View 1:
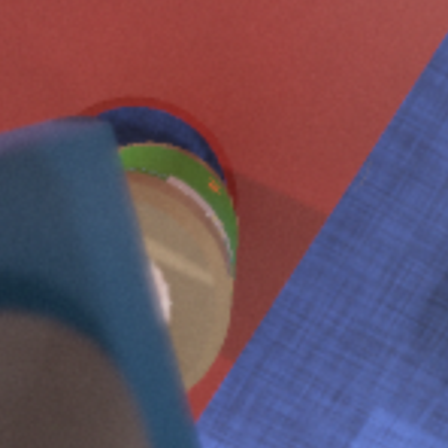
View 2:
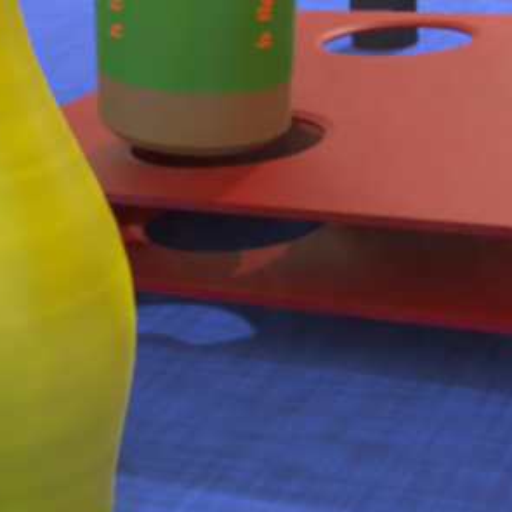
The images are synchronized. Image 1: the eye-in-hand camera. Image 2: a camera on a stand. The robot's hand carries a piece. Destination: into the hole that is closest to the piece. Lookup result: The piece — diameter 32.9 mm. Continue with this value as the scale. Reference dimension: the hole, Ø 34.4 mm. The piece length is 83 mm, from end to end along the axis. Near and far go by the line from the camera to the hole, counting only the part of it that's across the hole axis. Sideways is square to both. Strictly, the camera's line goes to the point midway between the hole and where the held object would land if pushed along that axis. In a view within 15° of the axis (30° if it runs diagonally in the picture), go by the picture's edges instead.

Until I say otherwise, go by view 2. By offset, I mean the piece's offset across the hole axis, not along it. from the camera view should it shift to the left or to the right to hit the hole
to the right

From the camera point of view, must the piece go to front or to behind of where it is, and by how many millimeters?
To behind, 3.0 mm

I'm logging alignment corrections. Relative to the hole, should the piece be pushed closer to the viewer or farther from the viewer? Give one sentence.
It should be pushed farther from the viewer.

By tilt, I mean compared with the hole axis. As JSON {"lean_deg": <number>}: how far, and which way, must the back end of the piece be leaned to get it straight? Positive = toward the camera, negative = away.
{"lean_deg": -3}

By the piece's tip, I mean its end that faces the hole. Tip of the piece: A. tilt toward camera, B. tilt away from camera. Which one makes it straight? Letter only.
A

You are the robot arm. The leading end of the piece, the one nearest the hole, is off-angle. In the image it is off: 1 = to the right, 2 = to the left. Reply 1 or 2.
2

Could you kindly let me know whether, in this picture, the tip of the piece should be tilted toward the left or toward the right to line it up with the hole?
The tip should be tilted toward the right.

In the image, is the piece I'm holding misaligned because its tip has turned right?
No
